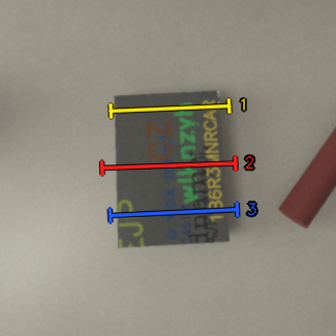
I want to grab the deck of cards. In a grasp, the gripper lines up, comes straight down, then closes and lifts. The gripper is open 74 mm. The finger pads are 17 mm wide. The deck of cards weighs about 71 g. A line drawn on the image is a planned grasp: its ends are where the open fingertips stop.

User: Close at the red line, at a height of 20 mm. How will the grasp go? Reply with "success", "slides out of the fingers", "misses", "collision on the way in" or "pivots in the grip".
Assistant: misses
